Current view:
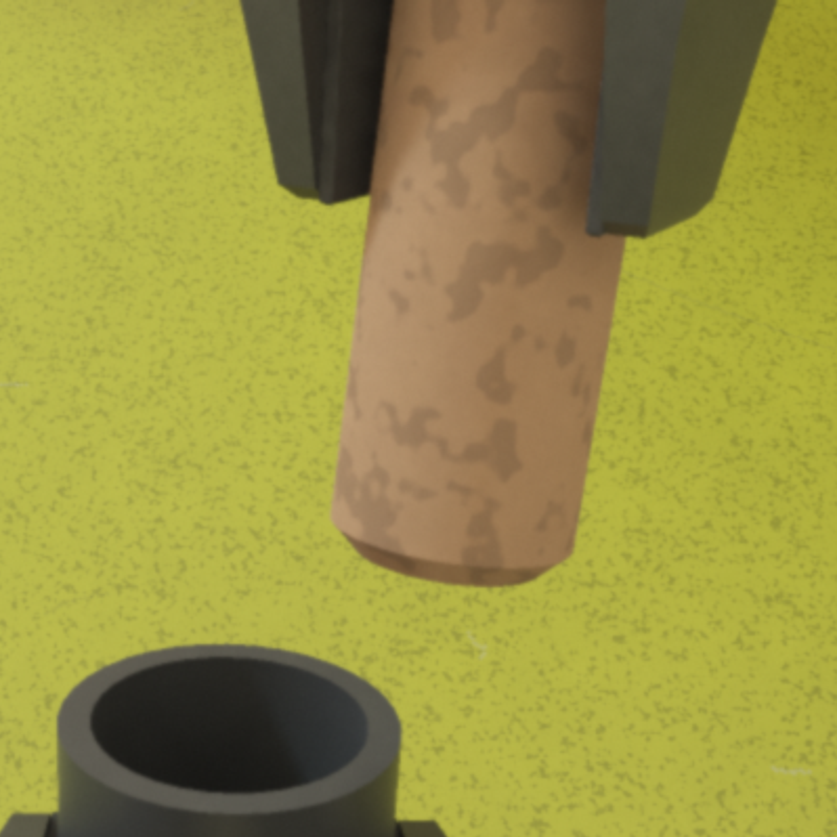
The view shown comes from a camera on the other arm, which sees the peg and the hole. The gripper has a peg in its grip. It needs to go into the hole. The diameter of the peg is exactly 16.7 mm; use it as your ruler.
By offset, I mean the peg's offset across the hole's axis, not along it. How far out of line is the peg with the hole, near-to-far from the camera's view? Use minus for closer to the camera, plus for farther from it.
+4.7 mm
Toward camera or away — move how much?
4.7 mm toward the camera.
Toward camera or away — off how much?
4.7 mm away from the camera.
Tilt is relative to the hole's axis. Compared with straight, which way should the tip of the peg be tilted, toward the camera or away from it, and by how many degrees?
Away from the camera, 6°
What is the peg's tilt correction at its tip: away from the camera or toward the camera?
The tip needs 6° away from the camera.
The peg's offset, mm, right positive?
14.3 mm
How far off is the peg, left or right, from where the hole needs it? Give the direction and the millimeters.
14.3 mm right
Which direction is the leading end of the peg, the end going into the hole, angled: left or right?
left
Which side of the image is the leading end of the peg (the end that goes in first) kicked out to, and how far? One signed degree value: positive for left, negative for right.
4°
